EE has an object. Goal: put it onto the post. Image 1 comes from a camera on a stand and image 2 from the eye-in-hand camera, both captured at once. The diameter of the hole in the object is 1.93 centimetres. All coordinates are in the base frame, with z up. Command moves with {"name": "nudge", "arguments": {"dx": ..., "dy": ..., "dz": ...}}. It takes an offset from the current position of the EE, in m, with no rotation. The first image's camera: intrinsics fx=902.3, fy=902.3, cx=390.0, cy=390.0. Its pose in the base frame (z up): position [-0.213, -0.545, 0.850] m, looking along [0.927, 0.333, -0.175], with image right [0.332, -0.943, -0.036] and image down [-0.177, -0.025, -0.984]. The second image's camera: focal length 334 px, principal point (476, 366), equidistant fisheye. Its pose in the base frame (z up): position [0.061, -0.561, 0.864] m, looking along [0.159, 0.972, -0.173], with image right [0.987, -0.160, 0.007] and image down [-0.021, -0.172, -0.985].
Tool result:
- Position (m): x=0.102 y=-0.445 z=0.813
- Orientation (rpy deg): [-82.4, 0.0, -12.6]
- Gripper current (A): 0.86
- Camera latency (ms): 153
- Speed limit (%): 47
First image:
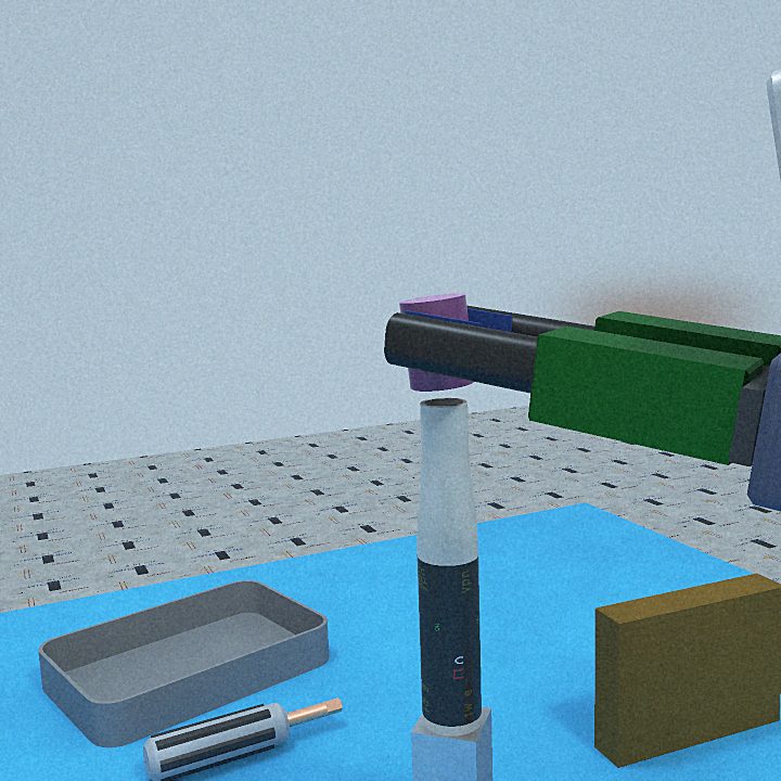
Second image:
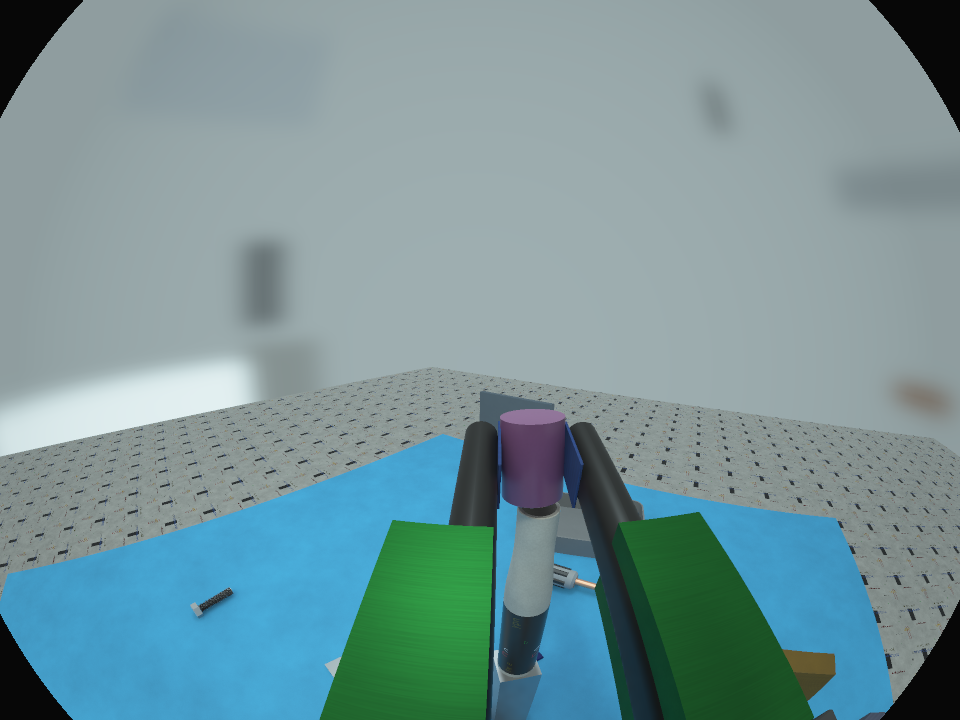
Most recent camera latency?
153 ms
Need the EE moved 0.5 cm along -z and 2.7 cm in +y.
{"name": "nudge", "arguments": {"dx": 0.000, "dy": 0.027, "dz": -0.005}}
